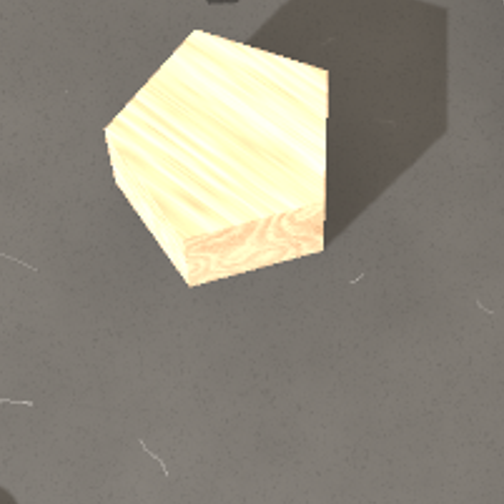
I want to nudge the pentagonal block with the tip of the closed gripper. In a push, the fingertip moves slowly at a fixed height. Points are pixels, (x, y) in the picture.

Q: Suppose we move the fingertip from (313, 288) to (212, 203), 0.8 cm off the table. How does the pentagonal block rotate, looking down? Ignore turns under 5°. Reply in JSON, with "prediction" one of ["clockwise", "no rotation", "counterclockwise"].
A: {"prediction": "clockwise"}
